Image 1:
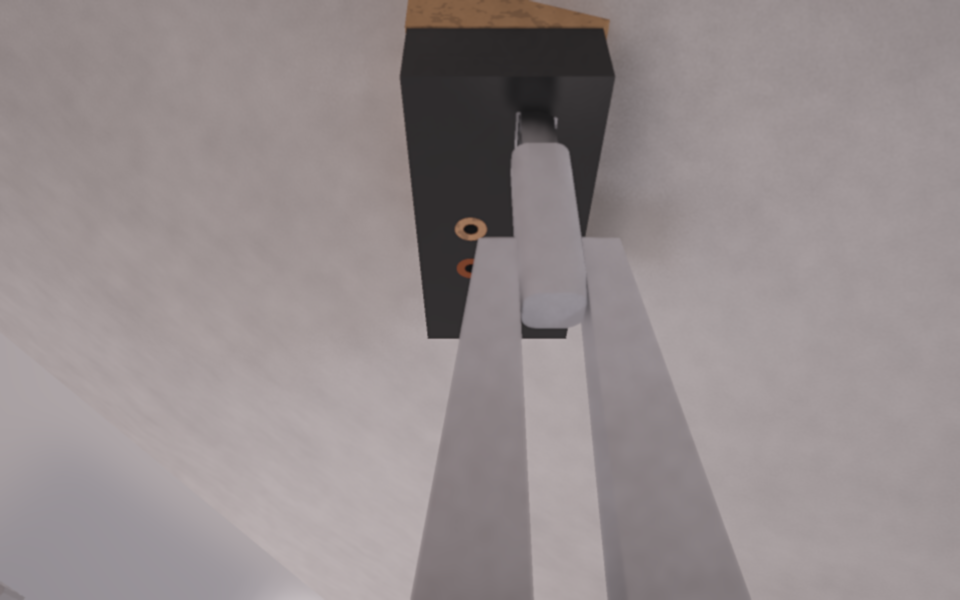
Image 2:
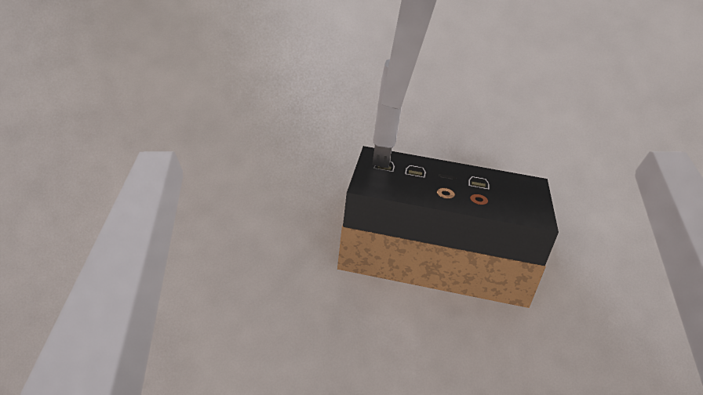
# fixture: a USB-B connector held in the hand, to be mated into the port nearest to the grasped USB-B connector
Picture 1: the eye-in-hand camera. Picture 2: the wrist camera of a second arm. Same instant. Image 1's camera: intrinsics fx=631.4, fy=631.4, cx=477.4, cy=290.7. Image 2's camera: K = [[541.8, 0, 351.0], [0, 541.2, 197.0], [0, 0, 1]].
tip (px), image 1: x=536, y=126
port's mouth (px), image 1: x=535, y=130
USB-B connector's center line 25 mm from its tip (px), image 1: x=543, y=206
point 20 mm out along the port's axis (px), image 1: x=541, y=192
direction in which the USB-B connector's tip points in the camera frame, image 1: [0.00, -0.77, 0.63]
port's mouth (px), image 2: x=384, y=165
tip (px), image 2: x=381, y=163
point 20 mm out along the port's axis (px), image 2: x=390, y=128
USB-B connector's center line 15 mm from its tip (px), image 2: x=385, y=136
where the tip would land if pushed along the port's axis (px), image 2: x=381, y=164
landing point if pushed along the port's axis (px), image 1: x=535, y=124
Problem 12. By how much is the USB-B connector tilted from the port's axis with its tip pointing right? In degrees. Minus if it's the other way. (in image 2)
0
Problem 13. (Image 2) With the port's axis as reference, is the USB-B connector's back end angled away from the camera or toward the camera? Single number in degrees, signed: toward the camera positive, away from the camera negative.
0
